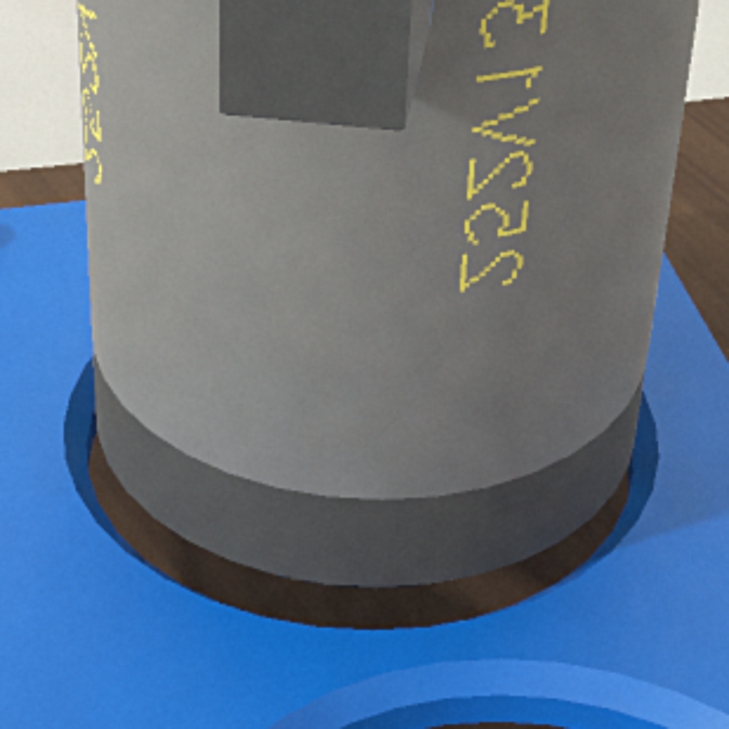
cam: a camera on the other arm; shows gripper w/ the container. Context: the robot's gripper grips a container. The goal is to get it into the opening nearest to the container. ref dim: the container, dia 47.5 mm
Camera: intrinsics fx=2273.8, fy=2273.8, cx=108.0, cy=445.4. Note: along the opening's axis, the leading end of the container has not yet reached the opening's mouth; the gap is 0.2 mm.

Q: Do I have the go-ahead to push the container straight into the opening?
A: Yes. It's lined up and straight, so guide it straight in.

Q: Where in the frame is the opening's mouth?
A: x=357, y=425

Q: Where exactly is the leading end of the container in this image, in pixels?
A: x=361, y=422

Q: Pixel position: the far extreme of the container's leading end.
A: x=368, y=283

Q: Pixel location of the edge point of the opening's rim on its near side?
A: x=348, y=612

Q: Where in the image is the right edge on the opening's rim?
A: x=634, y=437

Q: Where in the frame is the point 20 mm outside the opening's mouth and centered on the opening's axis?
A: x=366, y=239

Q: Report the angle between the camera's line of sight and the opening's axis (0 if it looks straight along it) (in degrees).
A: 51

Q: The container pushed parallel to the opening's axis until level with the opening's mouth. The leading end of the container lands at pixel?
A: x=361, y=424

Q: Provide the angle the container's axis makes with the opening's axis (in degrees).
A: 0
